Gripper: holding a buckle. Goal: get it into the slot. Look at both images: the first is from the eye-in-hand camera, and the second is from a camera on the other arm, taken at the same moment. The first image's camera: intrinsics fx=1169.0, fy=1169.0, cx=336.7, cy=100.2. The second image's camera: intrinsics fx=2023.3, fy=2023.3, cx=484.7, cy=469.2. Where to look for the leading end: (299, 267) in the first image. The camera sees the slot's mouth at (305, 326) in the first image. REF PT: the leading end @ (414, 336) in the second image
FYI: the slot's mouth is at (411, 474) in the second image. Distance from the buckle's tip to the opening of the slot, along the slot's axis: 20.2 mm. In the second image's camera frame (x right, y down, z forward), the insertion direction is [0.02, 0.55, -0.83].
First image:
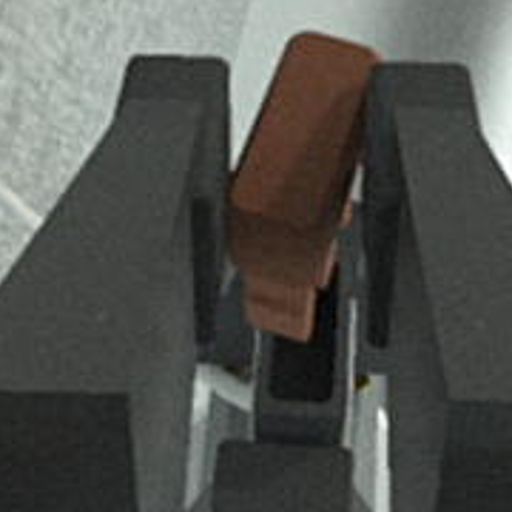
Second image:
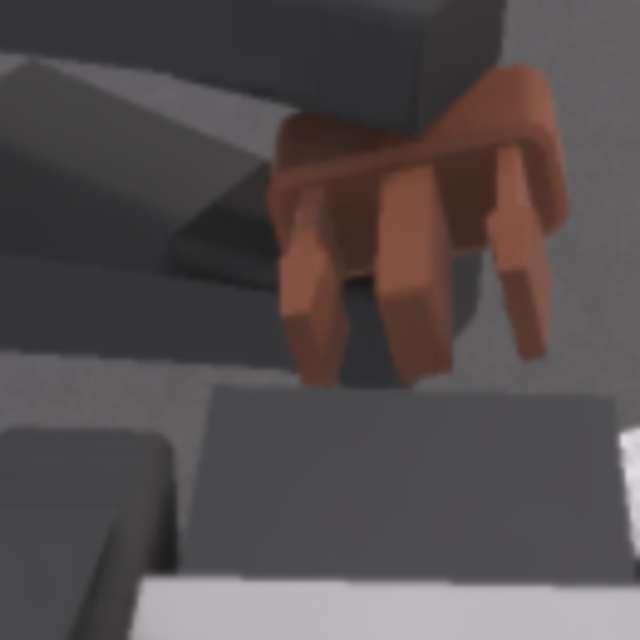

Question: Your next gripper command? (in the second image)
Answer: Turn the buckle 15 deg anticlockwise, as seen from its back end. Move the buckle 1.1 mm toward the viewer. Then guide it straight in.
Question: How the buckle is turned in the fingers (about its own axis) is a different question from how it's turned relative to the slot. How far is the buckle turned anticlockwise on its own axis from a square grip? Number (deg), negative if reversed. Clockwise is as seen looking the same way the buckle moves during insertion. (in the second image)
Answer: -17
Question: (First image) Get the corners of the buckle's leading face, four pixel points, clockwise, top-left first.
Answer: (293, 198), (349, 215), (306, 342), (246, 323)
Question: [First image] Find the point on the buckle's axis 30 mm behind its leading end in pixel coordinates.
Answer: (304, 150)
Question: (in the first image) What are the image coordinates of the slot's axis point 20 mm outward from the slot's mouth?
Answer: (308, 268)
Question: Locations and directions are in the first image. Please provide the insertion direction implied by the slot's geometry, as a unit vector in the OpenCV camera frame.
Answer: [-0.04, 0.54, 0.84]
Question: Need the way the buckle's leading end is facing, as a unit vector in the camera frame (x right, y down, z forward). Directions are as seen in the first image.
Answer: [-0.04, 0.54, 0.84]
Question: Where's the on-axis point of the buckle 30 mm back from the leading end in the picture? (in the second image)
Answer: (419, 165)
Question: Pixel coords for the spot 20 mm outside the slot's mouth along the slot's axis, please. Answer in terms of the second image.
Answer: (415, 324)
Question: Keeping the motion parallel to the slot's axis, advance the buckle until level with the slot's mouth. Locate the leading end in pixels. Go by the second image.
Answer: (410, 488)
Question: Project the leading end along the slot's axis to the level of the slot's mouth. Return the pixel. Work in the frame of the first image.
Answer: (297, 326)
